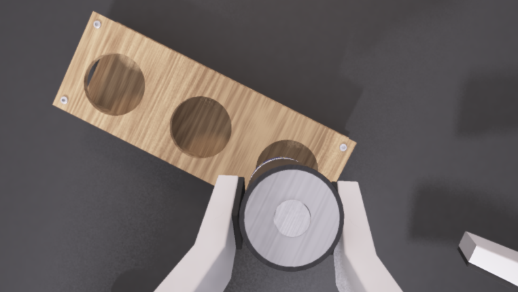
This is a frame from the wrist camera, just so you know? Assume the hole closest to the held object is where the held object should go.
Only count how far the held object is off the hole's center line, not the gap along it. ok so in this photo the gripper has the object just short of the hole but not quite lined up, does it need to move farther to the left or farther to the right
farther to the right

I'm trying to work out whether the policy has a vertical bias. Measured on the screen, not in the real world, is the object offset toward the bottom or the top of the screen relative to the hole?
Bottom

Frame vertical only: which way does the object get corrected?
Toward the top

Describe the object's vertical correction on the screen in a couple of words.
Move it up

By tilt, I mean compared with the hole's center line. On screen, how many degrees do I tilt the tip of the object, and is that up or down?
8°, up

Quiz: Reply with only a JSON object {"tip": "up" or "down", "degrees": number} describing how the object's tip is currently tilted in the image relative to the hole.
{"tip": "down", "degrees": 8}

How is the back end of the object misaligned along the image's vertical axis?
Tilted up

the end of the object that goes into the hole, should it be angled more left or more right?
right

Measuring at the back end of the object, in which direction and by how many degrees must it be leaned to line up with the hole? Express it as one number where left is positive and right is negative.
+5°

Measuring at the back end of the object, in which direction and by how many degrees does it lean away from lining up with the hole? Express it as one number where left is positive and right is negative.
-5°
